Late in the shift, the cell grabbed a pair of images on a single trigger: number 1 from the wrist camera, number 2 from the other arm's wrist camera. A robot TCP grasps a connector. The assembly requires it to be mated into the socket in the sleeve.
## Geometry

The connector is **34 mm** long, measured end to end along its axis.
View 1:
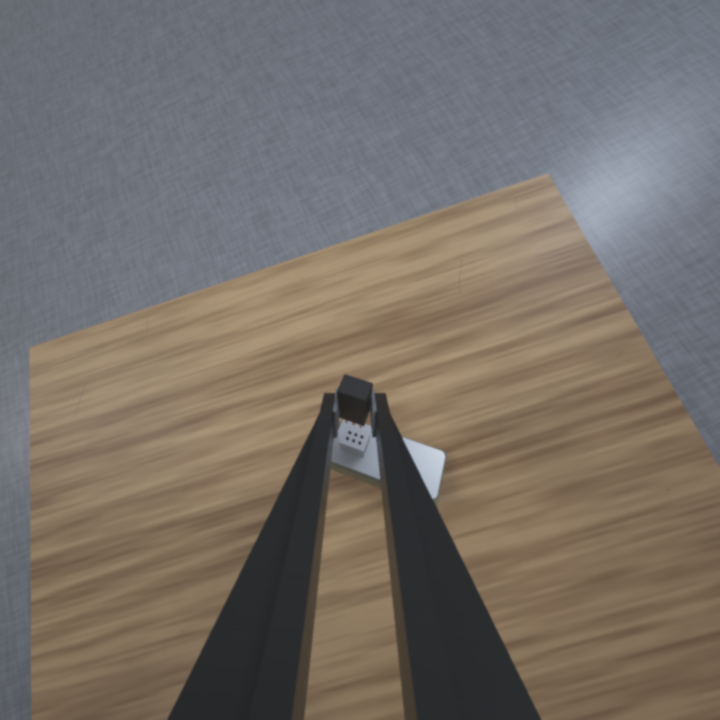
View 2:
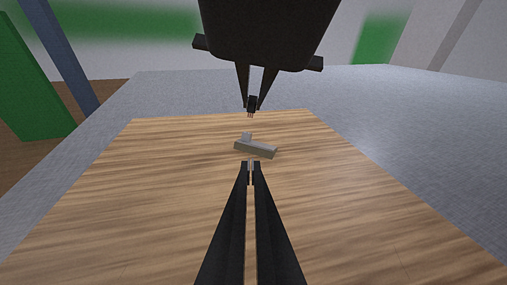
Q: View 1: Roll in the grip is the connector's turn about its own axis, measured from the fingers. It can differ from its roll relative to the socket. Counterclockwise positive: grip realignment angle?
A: +20°
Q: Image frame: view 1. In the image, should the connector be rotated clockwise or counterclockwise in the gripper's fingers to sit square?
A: counterclockwise
